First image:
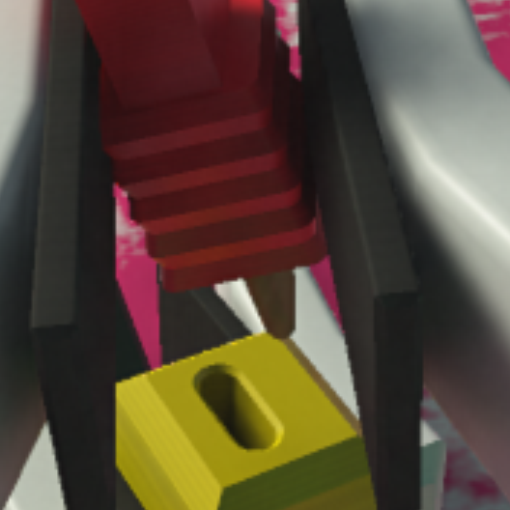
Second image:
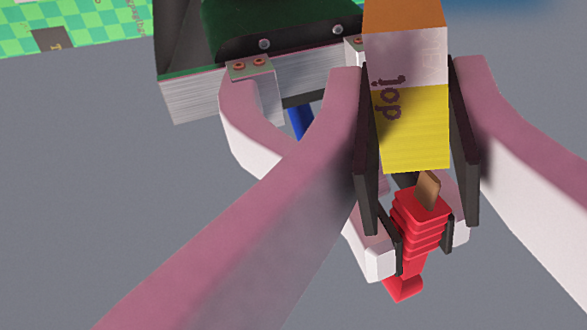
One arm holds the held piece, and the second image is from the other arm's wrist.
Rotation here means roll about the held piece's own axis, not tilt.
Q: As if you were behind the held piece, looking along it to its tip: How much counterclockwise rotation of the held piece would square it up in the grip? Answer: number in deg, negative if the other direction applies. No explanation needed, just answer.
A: 7
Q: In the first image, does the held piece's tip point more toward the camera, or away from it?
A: Away
